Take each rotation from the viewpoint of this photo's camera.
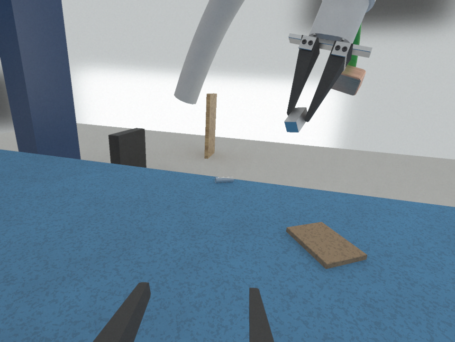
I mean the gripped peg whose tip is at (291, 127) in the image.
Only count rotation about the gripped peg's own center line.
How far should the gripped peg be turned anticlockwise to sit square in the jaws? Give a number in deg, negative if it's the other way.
-22
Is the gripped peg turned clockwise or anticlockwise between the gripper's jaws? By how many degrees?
anticlockwise, 22°
